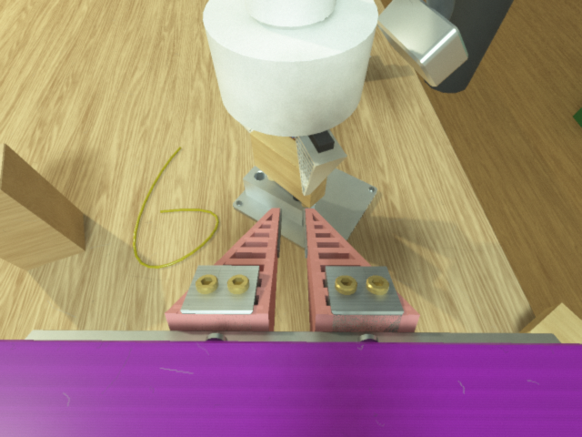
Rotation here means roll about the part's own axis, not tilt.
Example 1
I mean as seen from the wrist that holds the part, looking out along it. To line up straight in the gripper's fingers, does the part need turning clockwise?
Yes
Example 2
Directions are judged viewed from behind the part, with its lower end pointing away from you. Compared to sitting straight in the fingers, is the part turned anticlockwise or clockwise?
Anticlockwise
